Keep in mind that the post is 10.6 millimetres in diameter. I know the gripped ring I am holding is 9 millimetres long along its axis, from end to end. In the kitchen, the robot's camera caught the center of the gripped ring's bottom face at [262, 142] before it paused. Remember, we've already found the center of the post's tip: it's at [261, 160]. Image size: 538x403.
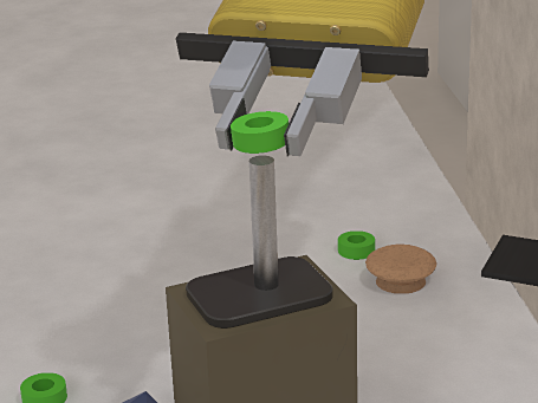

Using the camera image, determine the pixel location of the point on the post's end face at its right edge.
[274, 159]
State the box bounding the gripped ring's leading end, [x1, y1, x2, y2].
[233, 130, 290, 153]
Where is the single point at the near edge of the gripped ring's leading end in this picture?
[262, 153]
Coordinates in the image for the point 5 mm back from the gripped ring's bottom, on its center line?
[260, 130]
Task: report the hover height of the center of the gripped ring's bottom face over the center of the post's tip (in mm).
8.1 mm
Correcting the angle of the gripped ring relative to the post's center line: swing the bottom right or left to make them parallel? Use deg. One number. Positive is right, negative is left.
-5.1
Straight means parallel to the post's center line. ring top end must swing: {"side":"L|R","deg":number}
{"side":"R","deg":5.1}
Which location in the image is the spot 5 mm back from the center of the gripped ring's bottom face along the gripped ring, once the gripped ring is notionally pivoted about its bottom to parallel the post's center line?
[261, 130]
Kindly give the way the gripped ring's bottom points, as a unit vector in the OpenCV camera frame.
[0.13, 0.90, 0.41]
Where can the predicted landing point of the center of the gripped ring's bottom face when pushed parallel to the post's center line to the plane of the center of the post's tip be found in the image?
[262, 160]
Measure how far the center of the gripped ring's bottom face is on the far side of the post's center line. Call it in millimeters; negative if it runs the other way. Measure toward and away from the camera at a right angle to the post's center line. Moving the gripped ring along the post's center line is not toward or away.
0.2
